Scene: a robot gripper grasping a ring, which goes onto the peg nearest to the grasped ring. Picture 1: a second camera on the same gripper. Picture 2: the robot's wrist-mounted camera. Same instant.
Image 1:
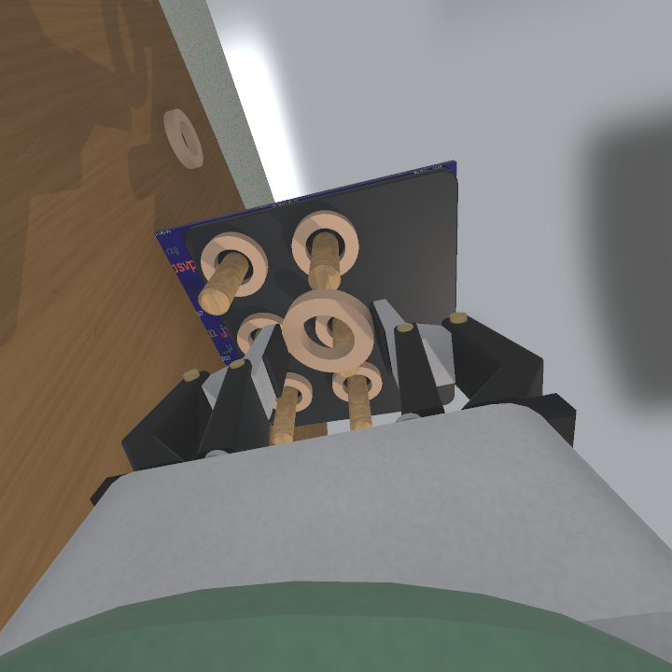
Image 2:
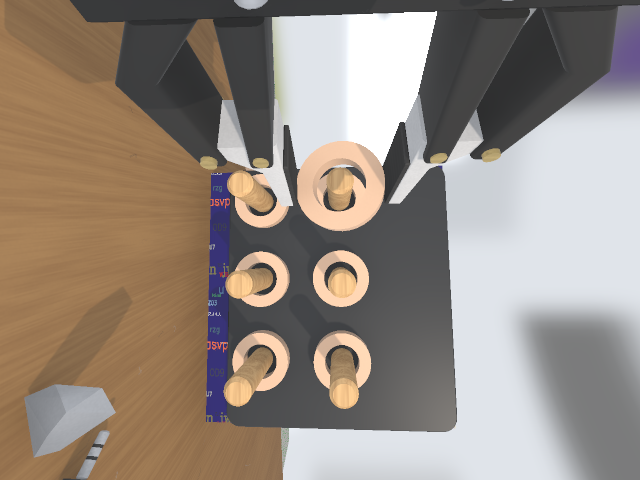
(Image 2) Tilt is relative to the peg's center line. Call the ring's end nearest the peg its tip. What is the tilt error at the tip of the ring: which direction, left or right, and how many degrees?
Right, 10°

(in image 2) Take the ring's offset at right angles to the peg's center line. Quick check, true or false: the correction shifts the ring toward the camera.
False

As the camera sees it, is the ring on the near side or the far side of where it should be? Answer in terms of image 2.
the near side
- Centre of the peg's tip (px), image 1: (324, 281)
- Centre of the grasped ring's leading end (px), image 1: (329, 327)
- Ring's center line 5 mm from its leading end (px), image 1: (327, 334)
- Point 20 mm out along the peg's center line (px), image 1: (323, 303)
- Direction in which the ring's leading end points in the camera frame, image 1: [0.17, -0.61, 0.77]
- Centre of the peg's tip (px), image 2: (340, 179)
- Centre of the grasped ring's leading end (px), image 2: (341, 189)
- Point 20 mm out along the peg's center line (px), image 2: (340, 166)
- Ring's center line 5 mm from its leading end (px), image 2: (339, 186)
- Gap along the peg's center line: 21.2 mm
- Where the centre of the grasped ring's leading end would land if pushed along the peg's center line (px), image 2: (340, 200)
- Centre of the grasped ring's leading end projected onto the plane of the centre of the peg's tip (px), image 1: (329, 302)

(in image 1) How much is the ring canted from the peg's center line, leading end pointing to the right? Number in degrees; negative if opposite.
10

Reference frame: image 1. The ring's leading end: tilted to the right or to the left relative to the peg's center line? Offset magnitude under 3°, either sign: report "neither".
Right
